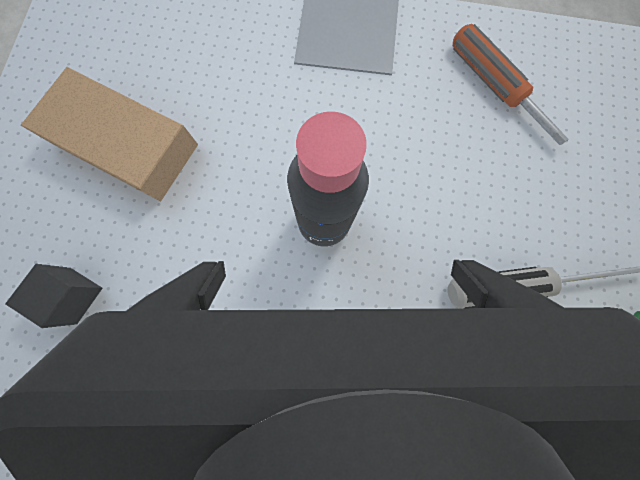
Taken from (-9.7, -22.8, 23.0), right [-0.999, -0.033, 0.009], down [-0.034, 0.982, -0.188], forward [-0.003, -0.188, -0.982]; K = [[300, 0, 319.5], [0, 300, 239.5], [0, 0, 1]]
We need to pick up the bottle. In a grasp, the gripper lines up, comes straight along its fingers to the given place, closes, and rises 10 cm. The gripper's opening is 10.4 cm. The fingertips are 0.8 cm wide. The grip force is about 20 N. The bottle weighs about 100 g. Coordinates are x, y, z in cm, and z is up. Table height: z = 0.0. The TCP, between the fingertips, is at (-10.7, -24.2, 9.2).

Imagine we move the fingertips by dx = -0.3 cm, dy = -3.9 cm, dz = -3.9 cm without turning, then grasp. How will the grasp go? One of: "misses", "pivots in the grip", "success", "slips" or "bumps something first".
success

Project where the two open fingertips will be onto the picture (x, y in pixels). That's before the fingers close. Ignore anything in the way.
(254, 210) and (425, 210)

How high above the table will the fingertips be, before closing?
5.3 cm

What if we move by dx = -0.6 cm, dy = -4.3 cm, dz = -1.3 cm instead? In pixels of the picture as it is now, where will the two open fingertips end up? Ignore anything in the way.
(251, 189) and (448, 188)
